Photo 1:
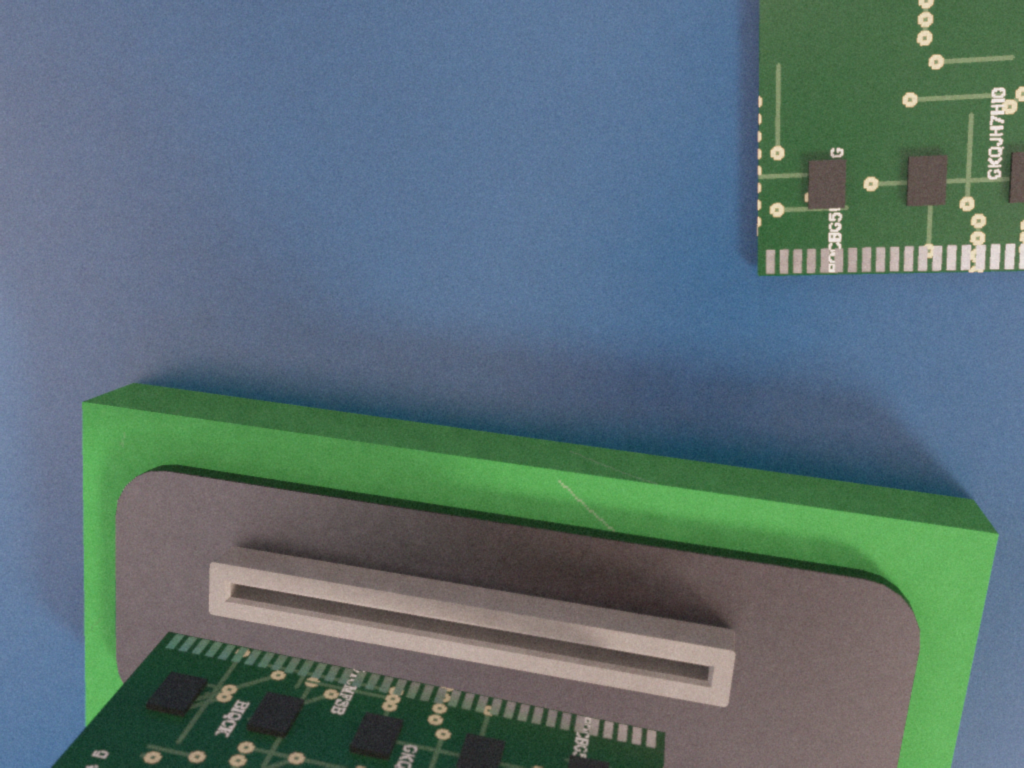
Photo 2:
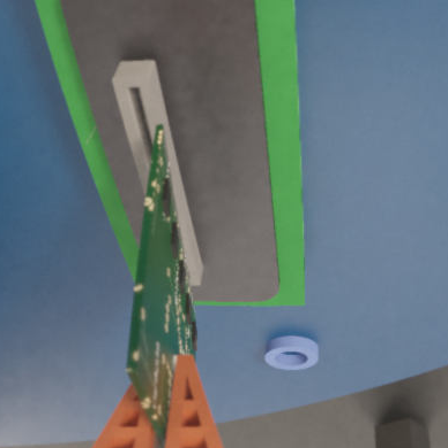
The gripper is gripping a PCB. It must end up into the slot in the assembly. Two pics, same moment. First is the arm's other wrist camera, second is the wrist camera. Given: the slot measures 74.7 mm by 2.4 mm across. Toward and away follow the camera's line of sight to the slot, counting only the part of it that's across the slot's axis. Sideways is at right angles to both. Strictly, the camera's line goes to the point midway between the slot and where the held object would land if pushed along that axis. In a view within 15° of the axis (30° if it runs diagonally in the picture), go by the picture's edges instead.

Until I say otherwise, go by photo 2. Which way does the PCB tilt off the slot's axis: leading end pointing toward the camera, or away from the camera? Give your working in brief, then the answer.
If it were straight, the PCB would be seen about 52° from end-on
It's seen about 48° from end-on
Its tail end leans 52 - 48 = 4° toward the camera, so its leading end points away from the camera
So: Away
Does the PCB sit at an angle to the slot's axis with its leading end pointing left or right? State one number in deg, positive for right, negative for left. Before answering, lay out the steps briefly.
Leading end at (178, 235)
30 mm back along its center line: (173, 329)
If it were straight, that would be at (160, 332)
The difference has a component of 12.4 px right
At about 4.34 px/mm, that's 12.4 / 4.34 = 2.9 mm
Its tail end leans asin(2.9 / 30) = 6° that way, so its leading end points left
So: -6
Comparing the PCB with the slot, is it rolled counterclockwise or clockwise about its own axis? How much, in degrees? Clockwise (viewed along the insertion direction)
Clockwise, 3°
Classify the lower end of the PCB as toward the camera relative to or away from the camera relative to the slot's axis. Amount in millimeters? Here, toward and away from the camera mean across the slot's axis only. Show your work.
Photo 2: leading end at (178, 235), slot at (162, 200)
Photo 1: leading end at (409, 684), slot at (458, 631)
Let g be the gap along the axis, d the offset away from photo 2's camera, and s the offset to the right in photo 2
s ≈ 6.3 mm
In photo 2 it looks 8.1 mm out along the axis: 0.75 g + 0.66 d - 0.02 s = 8.1
In photo 1 it looks -2.3 mm across the axis (right is positive): -1.0 d + 0.07 s = -2.3
Solving: g = 8.6 mm, d = 2.7 mm
So: Away, 2.7 mm
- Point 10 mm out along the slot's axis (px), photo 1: (440, 662)
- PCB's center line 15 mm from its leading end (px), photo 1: (380, 752)
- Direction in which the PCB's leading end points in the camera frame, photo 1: [0.16, -0.32, 0.93]
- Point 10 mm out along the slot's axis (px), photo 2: (155, 228)
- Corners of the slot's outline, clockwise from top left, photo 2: (128, 92), (138, 91), (188, 277), (181, 277)
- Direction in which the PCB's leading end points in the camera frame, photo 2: [-0.07, -0.56, 0.83]
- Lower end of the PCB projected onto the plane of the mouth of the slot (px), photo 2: (183, 212)
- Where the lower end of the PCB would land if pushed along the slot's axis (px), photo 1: (426, 656)
